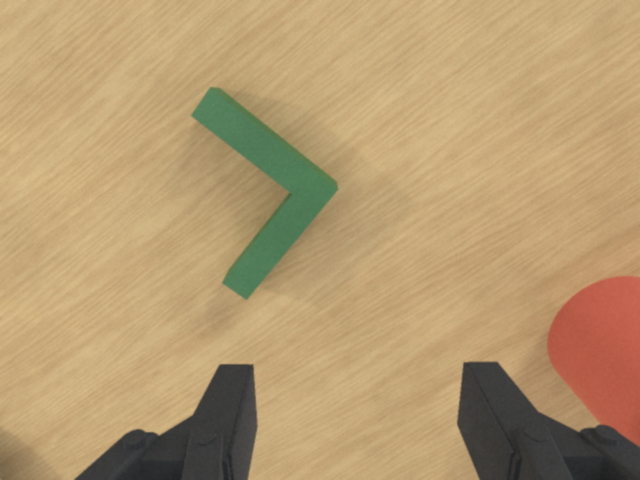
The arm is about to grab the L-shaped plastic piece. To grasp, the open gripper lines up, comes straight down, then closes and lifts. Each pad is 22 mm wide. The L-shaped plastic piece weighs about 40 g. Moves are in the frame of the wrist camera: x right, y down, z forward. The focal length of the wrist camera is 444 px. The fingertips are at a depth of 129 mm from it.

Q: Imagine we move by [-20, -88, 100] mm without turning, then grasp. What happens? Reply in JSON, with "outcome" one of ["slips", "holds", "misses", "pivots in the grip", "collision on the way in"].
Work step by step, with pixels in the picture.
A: Open fingertips: [245, 157] and [359, 156]
Their height above the table: 7 mm
Way in: a finger hits the L-shaped plastic piece at [240, 154].
Answer: {"outcome": "collision on the way in"}
